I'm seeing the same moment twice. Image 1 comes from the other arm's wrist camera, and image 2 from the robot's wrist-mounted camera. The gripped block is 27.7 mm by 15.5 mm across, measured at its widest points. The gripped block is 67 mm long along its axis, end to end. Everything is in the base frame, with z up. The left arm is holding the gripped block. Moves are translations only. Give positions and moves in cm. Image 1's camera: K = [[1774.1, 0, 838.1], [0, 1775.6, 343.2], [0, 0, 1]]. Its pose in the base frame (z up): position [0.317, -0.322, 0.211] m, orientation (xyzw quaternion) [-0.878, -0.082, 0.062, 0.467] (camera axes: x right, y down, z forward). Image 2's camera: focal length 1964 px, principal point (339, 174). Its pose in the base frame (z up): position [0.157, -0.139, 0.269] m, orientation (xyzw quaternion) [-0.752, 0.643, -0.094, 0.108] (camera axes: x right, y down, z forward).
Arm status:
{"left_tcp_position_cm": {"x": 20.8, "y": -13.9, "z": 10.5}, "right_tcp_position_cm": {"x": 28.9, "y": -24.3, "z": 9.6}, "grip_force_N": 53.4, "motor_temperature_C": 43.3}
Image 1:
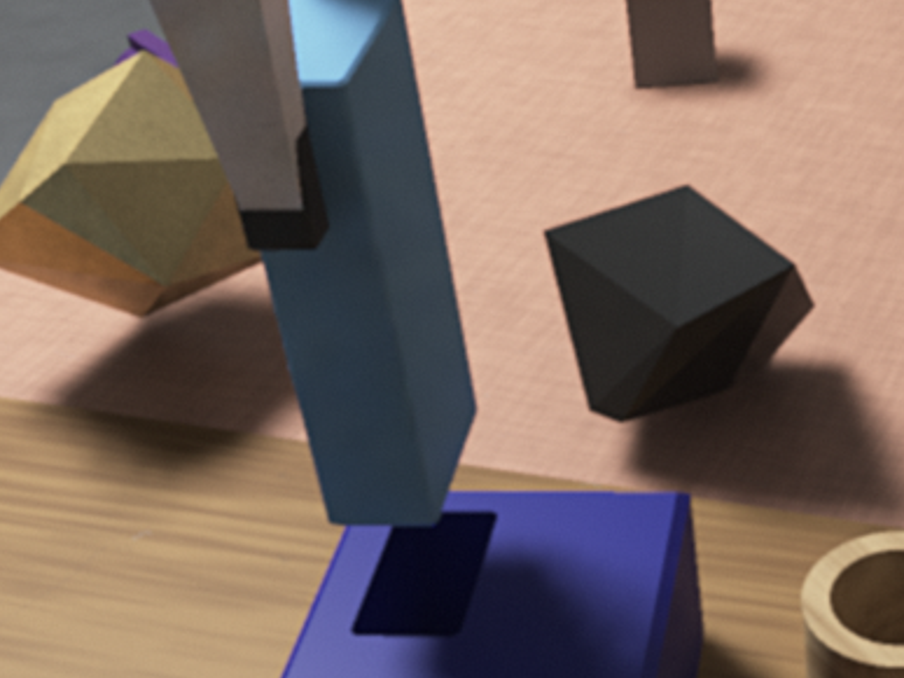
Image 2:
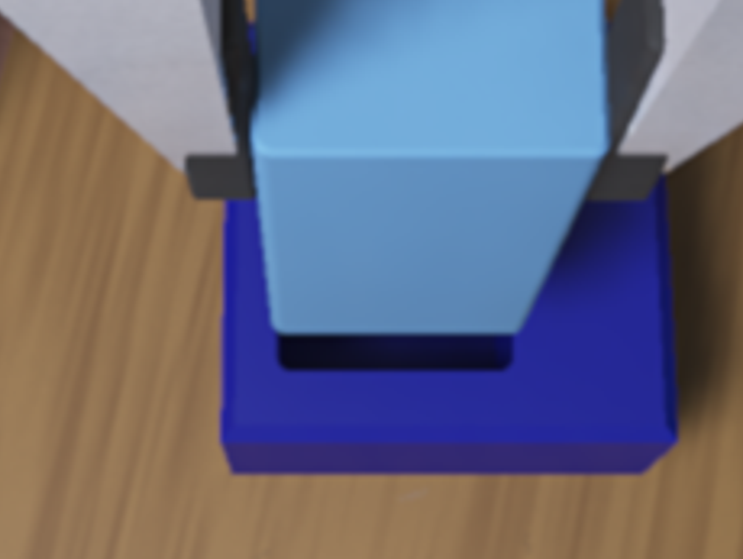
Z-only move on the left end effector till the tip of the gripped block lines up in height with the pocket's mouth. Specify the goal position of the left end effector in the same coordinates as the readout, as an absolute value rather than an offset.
{"x": 20.8, "y": -13.9, "z": 8.5}

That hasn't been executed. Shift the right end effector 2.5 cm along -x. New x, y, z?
{"x": 26.4, "y": -24.3, "z": 9.6}
